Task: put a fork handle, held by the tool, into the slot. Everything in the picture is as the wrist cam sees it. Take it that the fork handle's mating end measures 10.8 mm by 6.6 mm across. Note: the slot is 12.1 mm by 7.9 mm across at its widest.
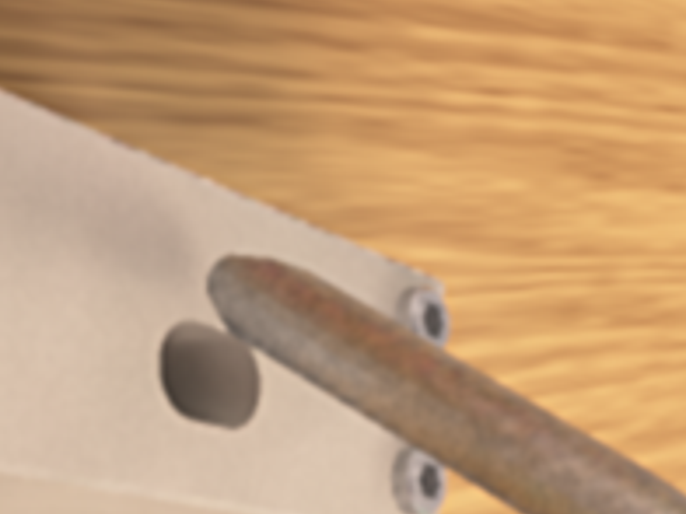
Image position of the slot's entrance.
(211, 375)

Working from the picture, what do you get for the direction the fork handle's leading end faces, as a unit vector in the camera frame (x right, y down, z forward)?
[-0.78, -0.47, 0.41]

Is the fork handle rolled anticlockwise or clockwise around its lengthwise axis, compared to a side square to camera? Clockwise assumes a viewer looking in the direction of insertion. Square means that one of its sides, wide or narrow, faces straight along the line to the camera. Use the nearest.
Anticlockwise

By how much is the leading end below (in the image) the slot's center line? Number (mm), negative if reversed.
-7.0

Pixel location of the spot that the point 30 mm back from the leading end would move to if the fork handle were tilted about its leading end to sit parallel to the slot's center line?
(580, 235)

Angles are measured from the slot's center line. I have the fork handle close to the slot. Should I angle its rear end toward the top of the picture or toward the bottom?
Top

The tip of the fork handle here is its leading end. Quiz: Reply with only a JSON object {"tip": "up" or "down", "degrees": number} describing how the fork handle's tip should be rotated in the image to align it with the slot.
{"tip": "down", "degrees": 30}

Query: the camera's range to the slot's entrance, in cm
13.8 cm

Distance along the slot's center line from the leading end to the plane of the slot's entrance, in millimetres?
3.8 mm

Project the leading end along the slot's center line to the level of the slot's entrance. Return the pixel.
(198, 286)

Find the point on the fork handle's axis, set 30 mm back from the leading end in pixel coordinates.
(529, 458)

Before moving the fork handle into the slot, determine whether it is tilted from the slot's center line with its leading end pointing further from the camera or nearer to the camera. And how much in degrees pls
Further, 8°

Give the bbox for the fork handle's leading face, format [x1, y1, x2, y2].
[205, 254, 266, 307]

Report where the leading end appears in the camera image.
(236, 281)
